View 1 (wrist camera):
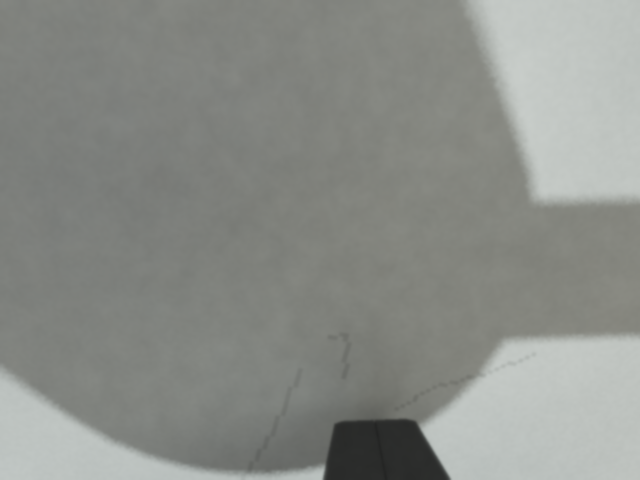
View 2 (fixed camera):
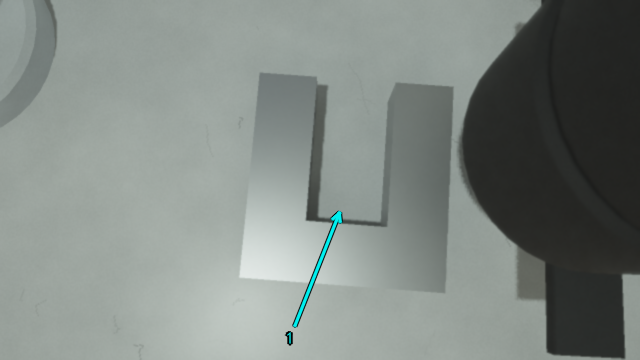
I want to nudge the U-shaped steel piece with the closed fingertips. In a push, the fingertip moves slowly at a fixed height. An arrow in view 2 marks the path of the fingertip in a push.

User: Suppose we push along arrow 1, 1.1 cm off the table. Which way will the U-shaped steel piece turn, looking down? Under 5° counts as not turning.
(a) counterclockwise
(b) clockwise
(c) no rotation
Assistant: c
